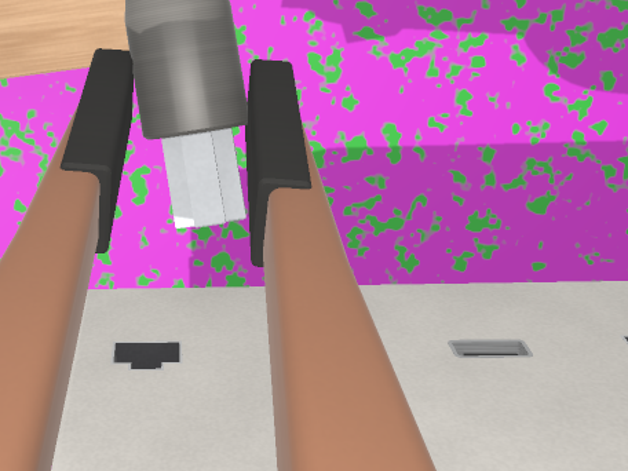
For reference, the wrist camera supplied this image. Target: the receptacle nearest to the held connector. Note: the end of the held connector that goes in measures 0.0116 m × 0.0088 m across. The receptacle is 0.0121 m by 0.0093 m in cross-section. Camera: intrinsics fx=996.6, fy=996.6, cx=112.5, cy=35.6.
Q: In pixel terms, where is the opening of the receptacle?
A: [146, 352]
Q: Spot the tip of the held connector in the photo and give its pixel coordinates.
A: [211, 221]
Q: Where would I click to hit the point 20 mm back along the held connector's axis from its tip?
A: [192, 102]
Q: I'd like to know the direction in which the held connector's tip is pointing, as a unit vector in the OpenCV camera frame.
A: [0.15, 0.99, -0.07]
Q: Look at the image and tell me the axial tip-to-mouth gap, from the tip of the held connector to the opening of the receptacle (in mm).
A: 31 mm
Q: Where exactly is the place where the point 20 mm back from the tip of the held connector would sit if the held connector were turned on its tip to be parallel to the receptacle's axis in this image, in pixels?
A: [208, 105]
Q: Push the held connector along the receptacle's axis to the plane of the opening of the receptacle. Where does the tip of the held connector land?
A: [215, 391]
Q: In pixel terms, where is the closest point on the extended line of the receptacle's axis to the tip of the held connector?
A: [140, 193]
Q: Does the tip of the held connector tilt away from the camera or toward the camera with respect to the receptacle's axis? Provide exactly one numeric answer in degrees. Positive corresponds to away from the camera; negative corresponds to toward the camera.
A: -15.7
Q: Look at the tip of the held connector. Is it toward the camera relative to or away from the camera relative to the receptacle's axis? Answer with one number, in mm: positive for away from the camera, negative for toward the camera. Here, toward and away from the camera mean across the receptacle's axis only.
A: -13
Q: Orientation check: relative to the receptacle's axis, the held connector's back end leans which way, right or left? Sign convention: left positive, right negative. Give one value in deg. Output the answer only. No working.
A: +7.2
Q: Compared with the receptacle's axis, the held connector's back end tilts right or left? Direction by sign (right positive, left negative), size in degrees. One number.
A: -7.2
